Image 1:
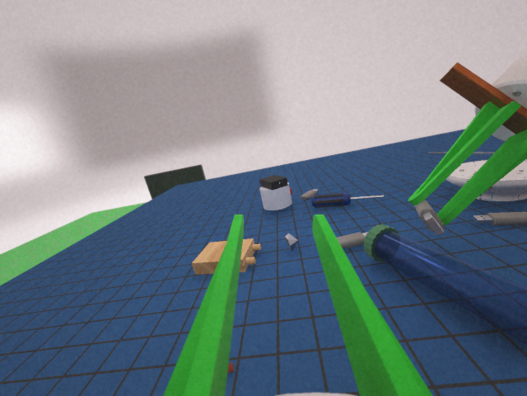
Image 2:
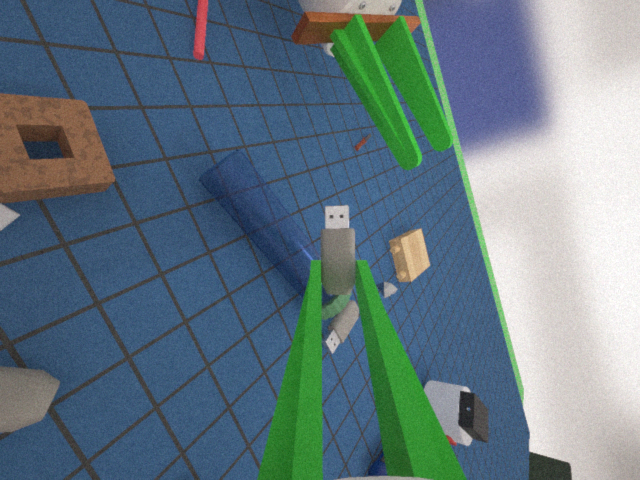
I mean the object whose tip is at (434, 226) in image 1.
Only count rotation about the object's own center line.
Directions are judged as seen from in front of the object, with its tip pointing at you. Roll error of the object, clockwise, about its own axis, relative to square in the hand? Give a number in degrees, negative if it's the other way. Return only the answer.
12
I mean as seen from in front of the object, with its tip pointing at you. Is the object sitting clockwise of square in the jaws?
yes
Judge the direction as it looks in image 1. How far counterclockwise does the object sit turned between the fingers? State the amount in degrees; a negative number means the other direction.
-12
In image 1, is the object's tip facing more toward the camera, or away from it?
toward
